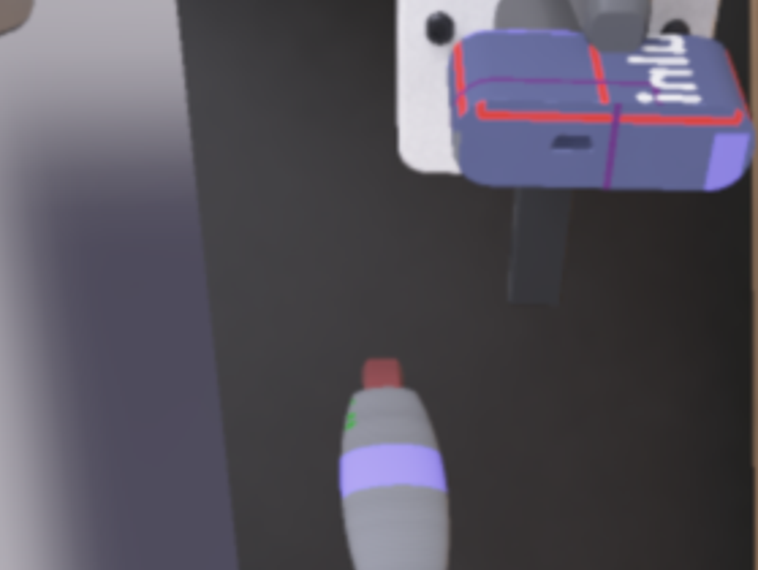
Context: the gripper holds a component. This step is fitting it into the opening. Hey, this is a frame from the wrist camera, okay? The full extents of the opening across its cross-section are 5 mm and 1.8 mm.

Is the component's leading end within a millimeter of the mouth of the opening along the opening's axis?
no
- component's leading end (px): (381, 363)

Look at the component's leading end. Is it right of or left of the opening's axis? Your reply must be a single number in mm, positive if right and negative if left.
-24.0

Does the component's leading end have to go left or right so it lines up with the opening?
right
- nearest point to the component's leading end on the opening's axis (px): (597, 283)

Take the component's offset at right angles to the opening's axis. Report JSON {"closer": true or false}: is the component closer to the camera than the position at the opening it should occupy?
{"closer": false}

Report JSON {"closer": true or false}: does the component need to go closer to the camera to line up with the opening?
{"closer": true}
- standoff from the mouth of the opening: 28.5 mm
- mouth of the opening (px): (572, 143)
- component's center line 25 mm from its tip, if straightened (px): (382, 520)
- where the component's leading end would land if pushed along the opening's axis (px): (381, 220)
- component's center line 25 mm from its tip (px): (397, 525)
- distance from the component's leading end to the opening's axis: 25.2 mm
